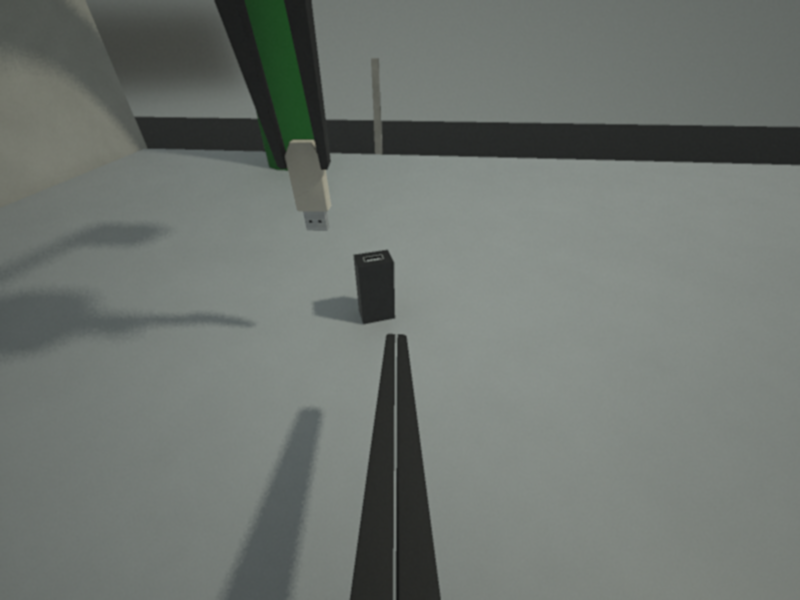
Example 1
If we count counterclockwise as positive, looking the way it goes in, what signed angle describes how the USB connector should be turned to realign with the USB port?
22°
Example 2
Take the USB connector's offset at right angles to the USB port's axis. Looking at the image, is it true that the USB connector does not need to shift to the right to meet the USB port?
No
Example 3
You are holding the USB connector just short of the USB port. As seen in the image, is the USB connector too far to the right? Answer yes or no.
No
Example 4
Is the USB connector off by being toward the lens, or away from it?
Toward the lens, 24.6 mm.
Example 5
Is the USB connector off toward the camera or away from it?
toward
